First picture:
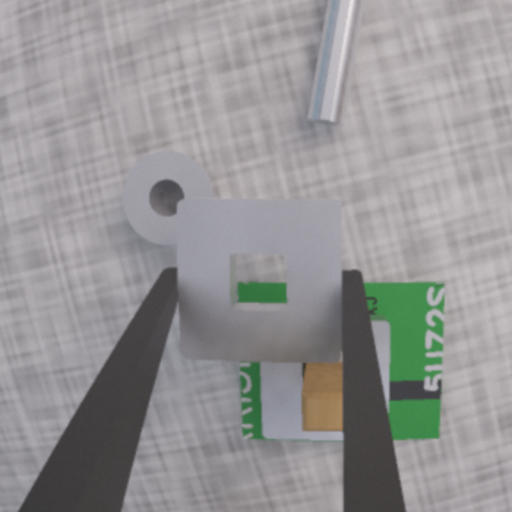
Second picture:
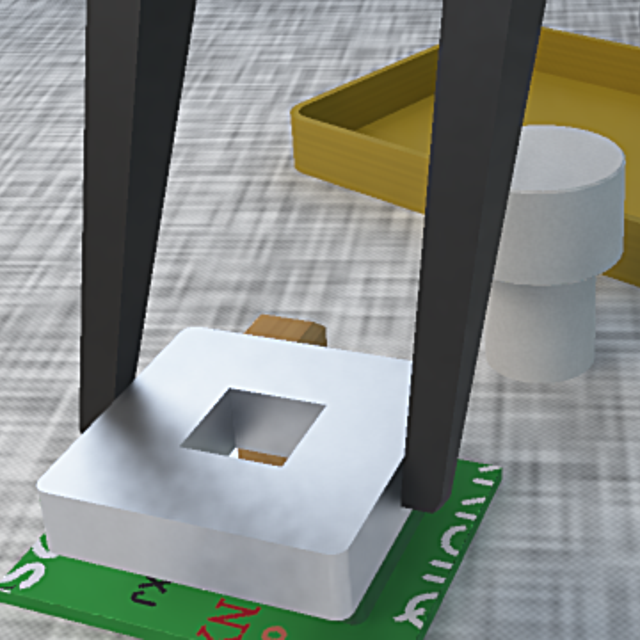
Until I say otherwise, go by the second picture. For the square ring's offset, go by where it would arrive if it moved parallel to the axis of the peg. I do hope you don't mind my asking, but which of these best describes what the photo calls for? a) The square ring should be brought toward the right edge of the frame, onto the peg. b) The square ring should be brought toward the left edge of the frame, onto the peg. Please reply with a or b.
a
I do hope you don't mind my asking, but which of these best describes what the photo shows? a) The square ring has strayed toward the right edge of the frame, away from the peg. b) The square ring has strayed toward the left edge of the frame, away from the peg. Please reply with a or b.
b
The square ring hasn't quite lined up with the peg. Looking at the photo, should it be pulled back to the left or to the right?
It should be pulled back to the right.
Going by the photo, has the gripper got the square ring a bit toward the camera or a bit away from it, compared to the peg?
A bit toward the camera, 44.2 mm.
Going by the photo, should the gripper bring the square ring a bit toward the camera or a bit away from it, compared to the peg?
A bit away from the camera, 44.2 mm.
